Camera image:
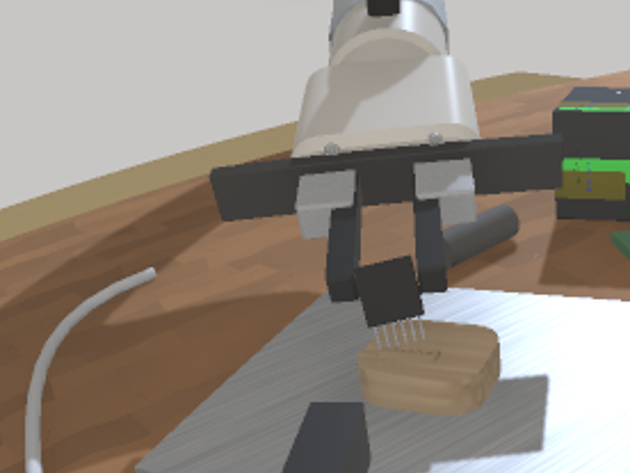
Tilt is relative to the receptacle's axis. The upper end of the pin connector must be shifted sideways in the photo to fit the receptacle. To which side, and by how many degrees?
Right, 7°
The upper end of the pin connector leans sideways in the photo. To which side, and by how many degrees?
Left, 7°
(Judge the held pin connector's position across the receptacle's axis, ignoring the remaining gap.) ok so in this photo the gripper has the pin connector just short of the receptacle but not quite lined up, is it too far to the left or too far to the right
too far to the left
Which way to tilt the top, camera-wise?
Toward the camera.
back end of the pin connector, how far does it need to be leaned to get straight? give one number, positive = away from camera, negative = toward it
-20°
